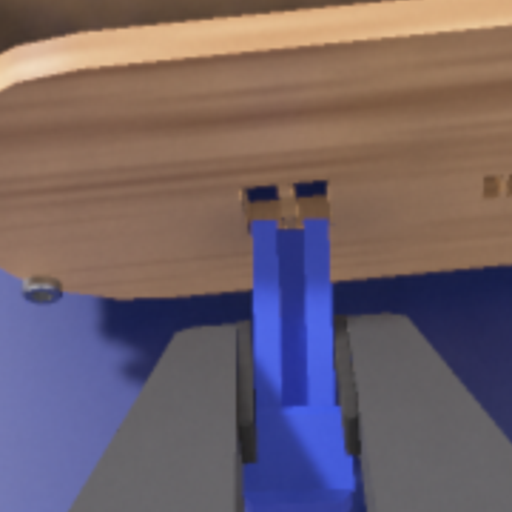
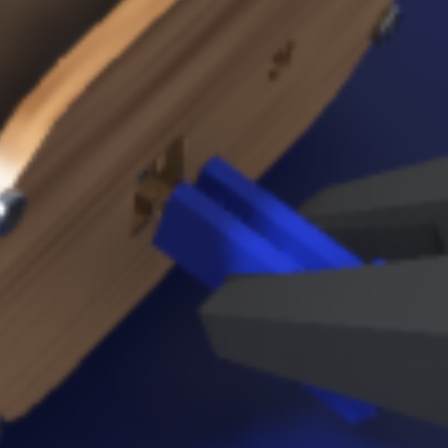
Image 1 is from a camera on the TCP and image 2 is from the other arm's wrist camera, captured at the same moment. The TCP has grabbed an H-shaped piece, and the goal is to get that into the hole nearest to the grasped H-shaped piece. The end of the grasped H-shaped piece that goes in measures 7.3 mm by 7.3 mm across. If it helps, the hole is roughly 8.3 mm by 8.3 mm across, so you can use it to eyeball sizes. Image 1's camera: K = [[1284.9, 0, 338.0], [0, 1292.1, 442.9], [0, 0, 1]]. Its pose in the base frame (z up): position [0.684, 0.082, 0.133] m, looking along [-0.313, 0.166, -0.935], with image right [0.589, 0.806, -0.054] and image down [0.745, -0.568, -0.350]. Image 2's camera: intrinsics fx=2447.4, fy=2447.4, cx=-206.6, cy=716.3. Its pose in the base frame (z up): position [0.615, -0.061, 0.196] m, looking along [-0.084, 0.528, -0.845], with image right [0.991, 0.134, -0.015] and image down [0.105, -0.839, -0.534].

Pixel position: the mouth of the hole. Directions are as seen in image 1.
[287, 207]

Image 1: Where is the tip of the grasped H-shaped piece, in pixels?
[291, 233]

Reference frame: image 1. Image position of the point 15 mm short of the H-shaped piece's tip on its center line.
[295, 381]

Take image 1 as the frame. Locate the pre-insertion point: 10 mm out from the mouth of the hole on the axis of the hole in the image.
[294, 298]

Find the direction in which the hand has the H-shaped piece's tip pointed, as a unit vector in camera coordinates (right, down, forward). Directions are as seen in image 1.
[-0.03, -0.97, 0.22]

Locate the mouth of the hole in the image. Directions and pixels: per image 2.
[158, 184]

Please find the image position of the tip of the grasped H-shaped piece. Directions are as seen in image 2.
[182, 198]

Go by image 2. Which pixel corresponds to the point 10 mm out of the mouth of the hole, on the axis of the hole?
[244, 232]

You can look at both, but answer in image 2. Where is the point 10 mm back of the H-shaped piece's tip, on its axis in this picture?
[263, 259]

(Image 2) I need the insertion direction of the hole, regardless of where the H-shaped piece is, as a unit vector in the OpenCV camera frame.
[-0.77, -0.53, 0.35]

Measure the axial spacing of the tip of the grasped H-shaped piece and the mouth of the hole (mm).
2.7

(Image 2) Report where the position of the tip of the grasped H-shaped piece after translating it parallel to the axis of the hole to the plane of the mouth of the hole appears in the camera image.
[159, 186]

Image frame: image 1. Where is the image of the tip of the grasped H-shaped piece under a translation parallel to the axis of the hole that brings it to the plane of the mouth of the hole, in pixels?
[289, 209]

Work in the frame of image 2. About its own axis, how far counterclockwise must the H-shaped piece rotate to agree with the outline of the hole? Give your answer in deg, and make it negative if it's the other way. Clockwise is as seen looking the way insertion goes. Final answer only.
3

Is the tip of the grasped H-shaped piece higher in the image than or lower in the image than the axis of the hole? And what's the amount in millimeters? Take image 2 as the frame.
0.1 mm lower

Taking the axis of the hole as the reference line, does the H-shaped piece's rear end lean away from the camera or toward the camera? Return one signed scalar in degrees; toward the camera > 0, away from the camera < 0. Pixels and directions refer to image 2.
-4

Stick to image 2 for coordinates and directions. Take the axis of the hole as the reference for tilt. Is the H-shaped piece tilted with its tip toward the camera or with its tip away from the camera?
It's tilted 4° with its tip toward the camera.

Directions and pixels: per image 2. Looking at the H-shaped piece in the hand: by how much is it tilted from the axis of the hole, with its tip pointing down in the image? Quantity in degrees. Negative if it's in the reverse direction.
-7

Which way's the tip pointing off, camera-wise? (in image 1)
Toward the camera.

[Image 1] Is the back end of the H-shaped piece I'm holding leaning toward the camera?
No.
